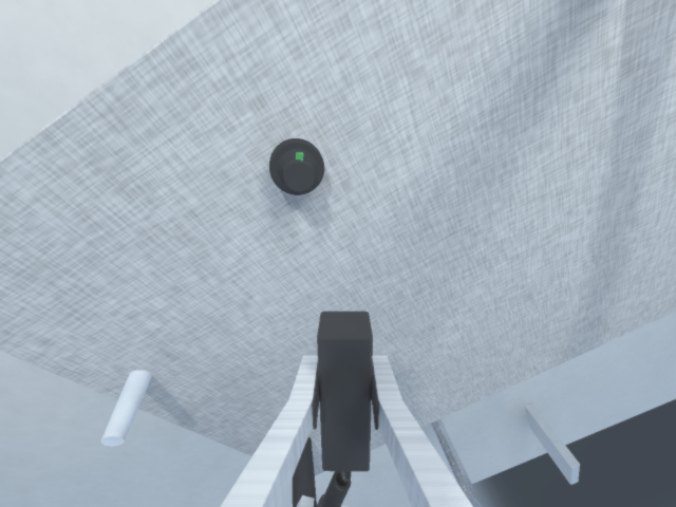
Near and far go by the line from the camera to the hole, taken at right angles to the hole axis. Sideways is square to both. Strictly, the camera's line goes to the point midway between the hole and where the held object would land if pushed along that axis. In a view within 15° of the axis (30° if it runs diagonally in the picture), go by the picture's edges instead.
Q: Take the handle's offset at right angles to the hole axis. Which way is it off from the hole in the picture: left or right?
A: Right

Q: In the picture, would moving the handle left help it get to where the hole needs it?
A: Yes

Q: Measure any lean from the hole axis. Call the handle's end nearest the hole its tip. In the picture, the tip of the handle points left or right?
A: right

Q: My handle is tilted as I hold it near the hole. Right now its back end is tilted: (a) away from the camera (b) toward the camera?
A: b

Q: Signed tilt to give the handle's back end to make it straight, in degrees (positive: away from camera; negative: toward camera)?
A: +8°
